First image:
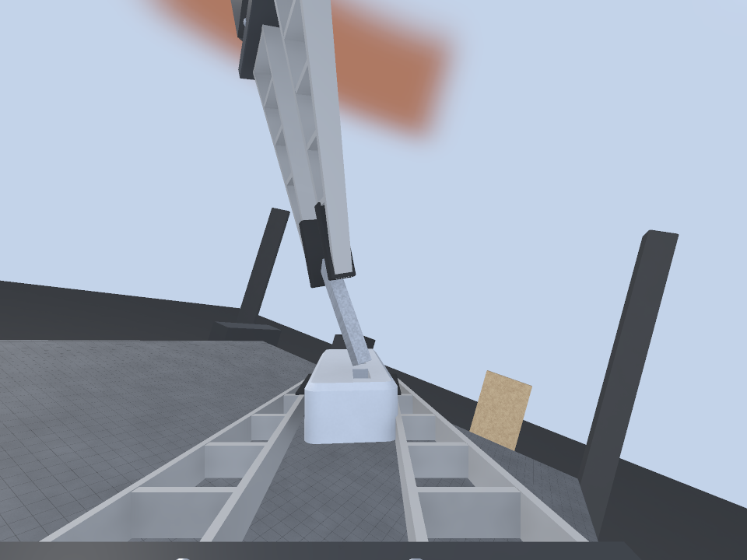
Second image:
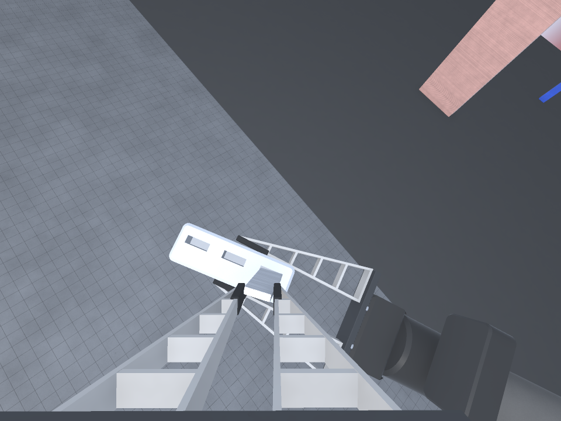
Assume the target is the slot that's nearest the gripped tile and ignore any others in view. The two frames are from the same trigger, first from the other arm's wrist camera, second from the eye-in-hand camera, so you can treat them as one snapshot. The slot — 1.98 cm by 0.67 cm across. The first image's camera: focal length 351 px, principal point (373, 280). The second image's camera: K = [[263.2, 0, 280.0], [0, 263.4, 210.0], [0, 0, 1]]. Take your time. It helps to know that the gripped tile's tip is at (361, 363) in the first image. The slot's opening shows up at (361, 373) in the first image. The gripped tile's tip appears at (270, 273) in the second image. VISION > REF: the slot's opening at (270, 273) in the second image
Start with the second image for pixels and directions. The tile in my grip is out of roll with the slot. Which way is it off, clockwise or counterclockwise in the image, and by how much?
Counterclockwise, by 8°.
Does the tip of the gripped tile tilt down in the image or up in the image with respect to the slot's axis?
up
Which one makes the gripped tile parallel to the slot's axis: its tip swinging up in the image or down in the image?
down
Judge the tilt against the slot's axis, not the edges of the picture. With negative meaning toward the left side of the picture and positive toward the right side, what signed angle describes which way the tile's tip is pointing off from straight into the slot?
+15°
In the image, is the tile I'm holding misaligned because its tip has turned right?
Yes
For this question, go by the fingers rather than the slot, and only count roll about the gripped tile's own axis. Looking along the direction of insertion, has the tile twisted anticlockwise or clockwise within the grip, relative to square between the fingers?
clockwise
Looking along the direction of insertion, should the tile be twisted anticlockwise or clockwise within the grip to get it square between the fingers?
anticlockwise
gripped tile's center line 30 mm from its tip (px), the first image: (337, 294)
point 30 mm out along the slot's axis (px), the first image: (360, 298)
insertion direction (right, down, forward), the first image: [0.01, 1.00, -0.07]
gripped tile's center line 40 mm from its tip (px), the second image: (258, 292)
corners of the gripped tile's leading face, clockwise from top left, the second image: (260, 267), (282, 273), (281, 280), (259, 273)
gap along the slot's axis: 4.0 mm
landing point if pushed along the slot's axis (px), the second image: (270, 273)
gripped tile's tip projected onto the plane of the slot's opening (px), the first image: (361, 373)
